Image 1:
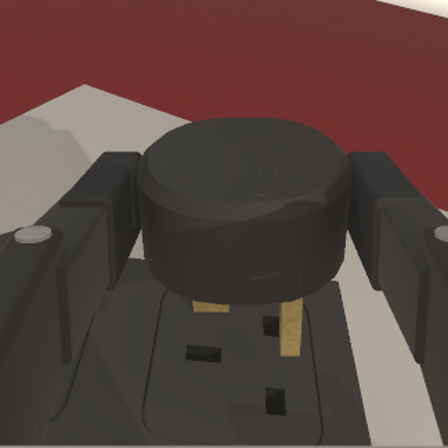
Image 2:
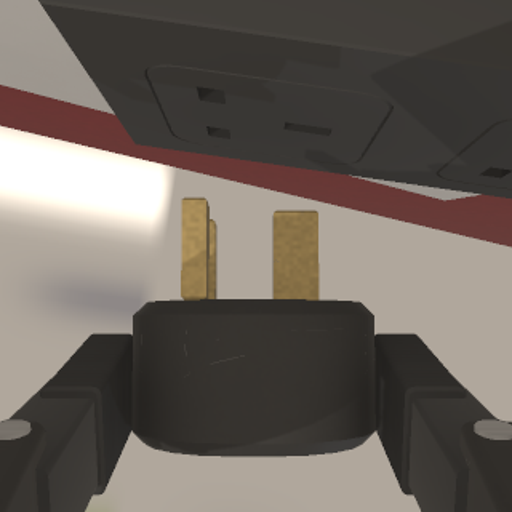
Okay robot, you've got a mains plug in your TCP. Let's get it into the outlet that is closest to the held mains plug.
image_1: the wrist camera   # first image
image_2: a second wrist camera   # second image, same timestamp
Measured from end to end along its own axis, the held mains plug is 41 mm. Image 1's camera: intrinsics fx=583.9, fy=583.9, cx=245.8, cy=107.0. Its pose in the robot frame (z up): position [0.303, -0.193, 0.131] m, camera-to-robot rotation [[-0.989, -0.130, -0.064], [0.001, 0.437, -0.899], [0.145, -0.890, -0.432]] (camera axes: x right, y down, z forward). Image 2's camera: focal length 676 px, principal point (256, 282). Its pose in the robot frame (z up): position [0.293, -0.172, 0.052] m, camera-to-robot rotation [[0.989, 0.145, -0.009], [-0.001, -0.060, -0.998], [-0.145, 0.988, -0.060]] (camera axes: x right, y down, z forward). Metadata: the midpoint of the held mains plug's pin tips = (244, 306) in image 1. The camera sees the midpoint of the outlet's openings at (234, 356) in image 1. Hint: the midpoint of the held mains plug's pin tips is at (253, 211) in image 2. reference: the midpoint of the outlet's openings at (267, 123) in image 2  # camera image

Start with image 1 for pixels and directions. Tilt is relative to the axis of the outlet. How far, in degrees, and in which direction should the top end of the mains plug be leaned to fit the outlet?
8° to the right
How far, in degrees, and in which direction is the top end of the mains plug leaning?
8° to the left
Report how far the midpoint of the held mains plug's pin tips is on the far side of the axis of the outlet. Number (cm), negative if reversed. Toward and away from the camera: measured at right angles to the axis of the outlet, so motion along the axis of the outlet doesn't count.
-0.02
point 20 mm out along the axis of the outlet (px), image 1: (246, 294)
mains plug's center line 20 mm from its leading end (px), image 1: (244, 237)
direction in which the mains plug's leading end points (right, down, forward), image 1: [0.00, 0.90, 0.44]
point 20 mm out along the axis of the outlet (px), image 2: (251, 231)
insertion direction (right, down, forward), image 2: [0.14, -0.99, 0.06]
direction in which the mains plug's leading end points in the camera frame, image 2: [0.00, -1.00, 0.07]
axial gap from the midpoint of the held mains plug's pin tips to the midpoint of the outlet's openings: 1.65 cm
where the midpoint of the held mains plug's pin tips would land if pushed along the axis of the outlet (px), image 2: (267, 123)
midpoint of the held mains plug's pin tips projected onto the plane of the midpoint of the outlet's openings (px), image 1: (234, 357)
